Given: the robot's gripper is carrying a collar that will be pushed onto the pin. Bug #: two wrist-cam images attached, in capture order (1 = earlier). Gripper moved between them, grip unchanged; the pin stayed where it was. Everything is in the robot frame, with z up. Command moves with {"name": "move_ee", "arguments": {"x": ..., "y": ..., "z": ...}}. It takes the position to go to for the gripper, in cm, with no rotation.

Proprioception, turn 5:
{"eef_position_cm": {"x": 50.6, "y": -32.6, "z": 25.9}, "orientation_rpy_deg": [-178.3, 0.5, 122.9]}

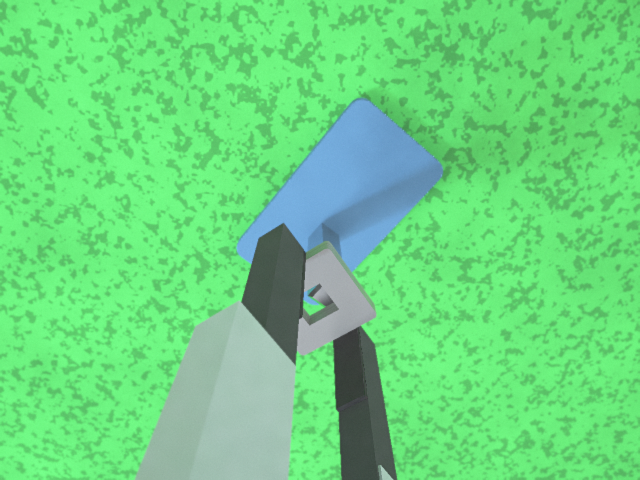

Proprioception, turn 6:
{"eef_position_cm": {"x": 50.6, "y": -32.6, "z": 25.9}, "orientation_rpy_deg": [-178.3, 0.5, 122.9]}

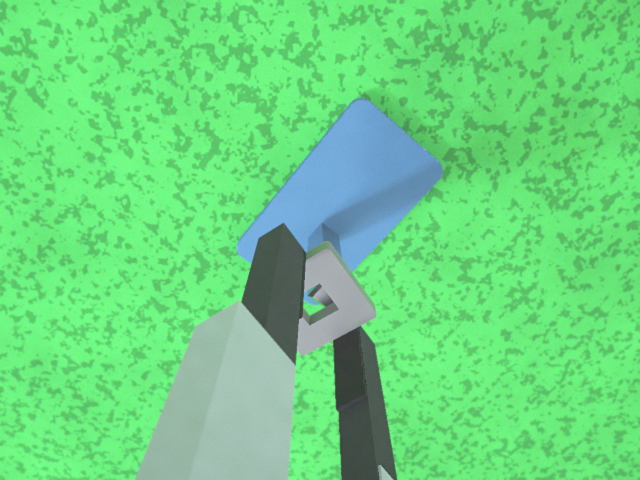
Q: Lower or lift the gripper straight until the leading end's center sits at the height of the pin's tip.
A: {"name": "move_ee", "arguments": {"x": 50.6, "y": -32.6, "z": 25.8}}
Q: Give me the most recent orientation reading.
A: [-178.3, 0.5, 122.9]
